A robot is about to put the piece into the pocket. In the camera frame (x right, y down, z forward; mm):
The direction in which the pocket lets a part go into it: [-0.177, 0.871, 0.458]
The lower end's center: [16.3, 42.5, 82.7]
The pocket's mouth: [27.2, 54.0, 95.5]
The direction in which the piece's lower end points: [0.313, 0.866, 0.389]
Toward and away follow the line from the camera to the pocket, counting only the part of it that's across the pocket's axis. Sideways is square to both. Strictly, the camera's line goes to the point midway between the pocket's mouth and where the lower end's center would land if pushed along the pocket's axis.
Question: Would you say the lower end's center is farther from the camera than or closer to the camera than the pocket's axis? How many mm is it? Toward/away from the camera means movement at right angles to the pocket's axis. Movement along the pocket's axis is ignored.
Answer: closer, 12.4 mm
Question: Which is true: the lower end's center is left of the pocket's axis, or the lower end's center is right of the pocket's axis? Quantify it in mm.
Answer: left, 8.1 mm
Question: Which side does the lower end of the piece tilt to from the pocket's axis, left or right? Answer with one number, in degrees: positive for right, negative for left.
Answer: 26
